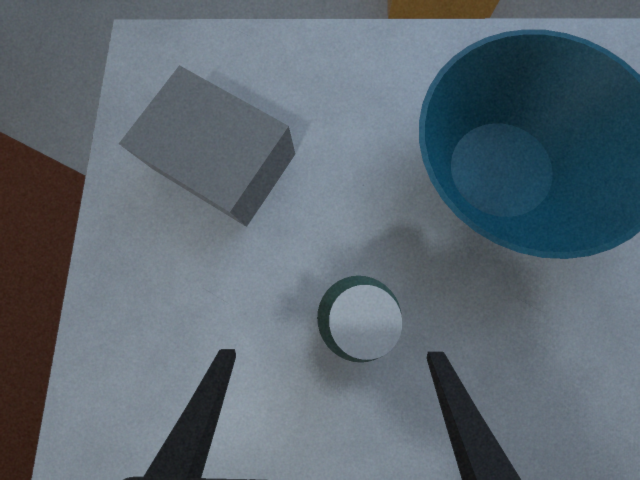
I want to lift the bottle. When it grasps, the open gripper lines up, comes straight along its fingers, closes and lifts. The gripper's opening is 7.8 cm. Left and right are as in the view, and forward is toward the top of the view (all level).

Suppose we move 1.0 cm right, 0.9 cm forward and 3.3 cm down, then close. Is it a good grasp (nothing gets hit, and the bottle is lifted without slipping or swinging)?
Yes

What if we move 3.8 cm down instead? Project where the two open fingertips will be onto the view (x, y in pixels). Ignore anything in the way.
(256, 340) and (405, 342)

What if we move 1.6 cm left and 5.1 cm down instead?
(234, 338) and (371, 339)

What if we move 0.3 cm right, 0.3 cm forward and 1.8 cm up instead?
(229, 351) and (450, 354)

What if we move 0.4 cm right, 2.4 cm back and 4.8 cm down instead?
(265, 383) and (410, 385)

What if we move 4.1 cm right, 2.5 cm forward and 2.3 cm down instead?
(333, 292) and (494, 293)

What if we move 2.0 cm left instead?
(188, 351) and (377, 354)
